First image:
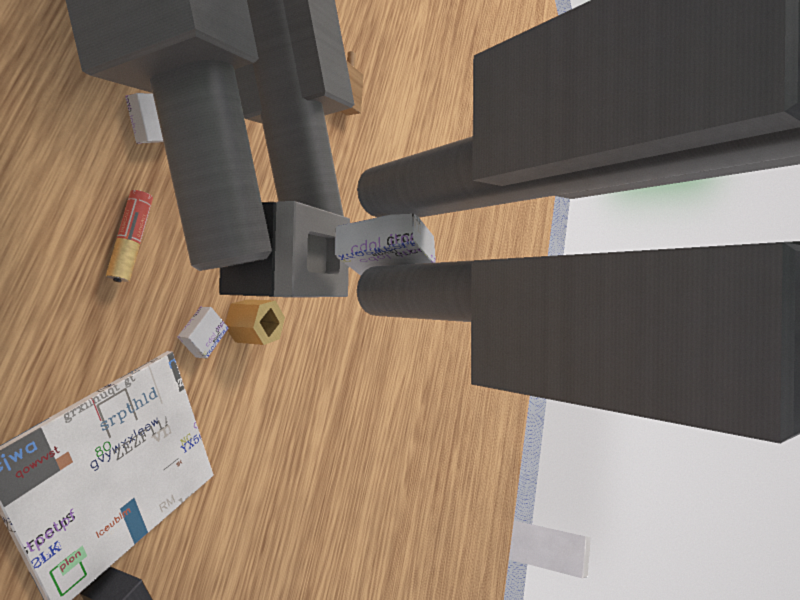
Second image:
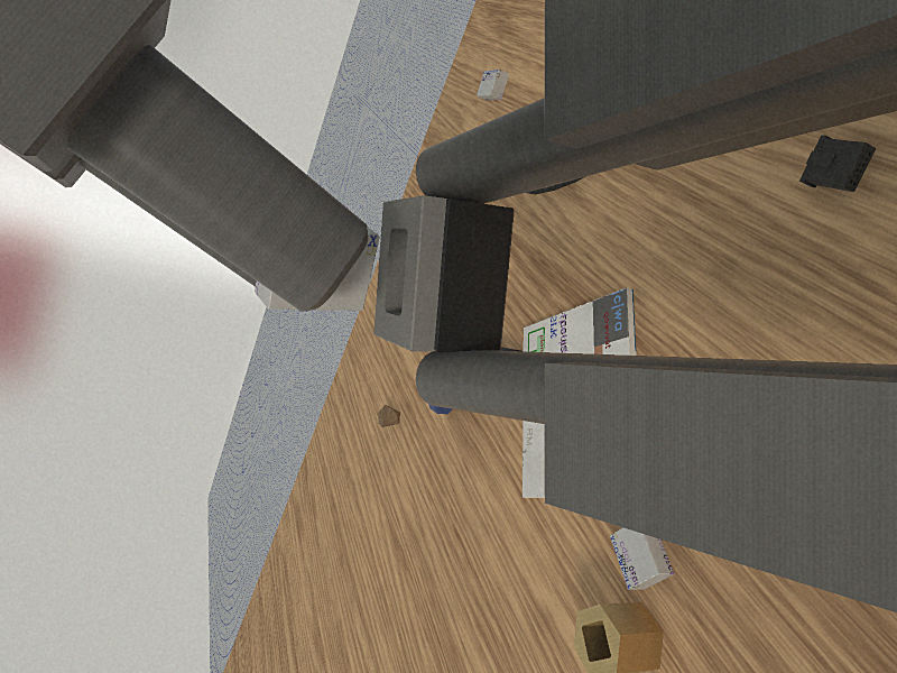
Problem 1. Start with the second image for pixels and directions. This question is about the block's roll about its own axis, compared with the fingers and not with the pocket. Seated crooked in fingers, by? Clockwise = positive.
+17.5°
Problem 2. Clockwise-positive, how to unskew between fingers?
-17.5°
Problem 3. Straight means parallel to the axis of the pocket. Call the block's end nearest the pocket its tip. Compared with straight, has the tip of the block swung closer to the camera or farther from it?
farther
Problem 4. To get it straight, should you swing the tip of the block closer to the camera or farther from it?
closer
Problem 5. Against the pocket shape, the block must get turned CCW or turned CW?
CCW
